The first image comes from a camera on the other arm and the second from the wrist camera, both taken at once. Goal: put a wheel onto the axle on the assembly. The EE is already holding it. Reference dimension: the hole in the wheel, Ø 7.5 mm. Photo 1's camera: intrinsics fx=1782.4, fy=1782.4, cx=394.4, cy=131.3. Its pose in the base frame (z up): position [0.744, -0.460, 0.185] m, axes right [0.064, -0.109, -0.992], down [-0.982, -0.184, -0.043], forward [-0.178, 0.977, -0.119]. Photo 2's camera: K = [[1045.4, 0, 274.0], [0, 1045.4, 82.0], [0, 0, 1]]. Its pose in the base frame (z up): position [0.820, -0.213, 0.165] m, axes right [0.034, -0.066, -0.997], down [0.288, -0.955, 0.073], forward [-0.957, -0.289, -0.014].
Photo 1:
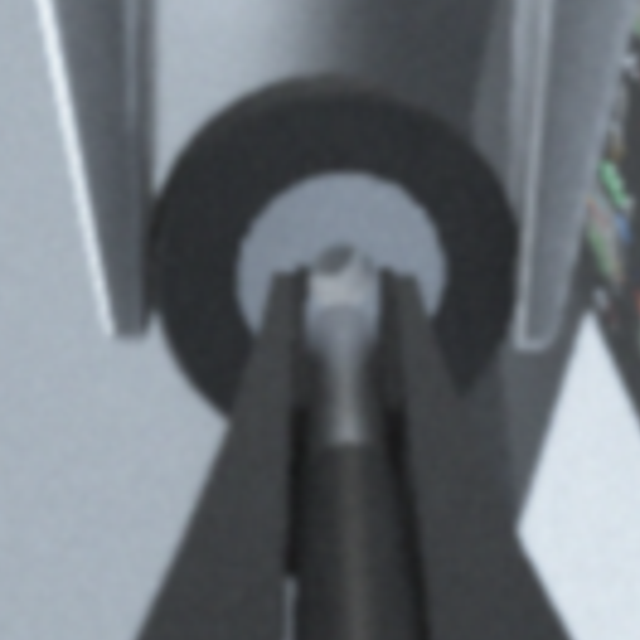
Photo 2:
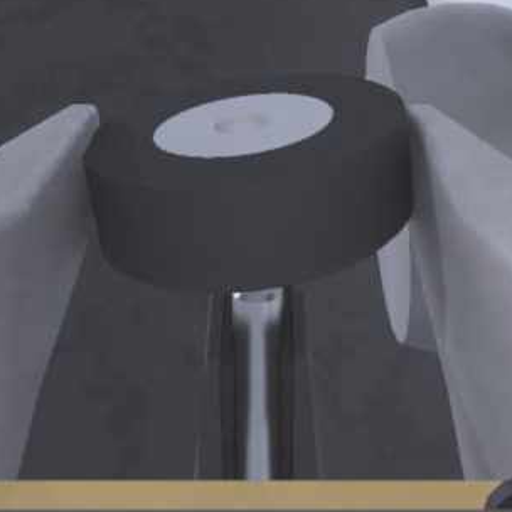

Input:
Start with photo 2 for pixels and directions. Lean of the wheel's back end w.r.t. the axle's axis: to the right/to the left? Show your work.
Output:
Leading end at (257, 219)
10 mm back along its center line: (247, 148)
If it were straight, that would be at (257, 147)
The difference has a component of 10.3 px to the left
At about 7.74 px/mm, that's 10.3 / 7.74 = 1.3 mm
Its back end leans asin(1.3 / 10) = 7° that way, so its leading end points to the right
Answer: left
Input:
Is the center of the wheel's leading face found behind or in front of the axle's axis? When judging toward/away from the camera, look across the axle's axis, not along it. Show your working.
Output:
Photo 2: leading end at (257, 219), axle at (257, 286)
Photo 1: leading end at (341, 276), axle at (341, 332)
Let g be the gap along the axis, d the offset away from photo 2's camera, and s the offset to the right in photo 2
s ≈ 0.1 mm
In photo 2 it looks 8.7 mm out along the axis: 0.88 g + 0.47 d = 8.7
In photo 1 it looks 6.2 mm out along the axis: 0.29 g - 0.95 d - 0.08 s = 6.2
Solving: g = 11.5 mm, d = -3.0 mm
Answer: in front
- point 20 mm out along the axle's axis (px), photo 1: (338, 282)
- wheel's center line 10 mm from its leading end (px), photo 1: (328, 254)
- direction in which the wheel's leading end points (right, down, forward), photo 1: [0.18, 0.18, -0.97]
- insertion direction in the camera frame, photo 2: [0.00, 0.96, 0.29]
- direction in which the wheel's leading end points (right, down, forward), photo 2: [0.13, 0.95, 0.29]
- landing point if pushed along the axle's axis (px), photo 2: (258, 296)
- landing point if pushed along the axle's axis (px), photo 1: (343, 305)
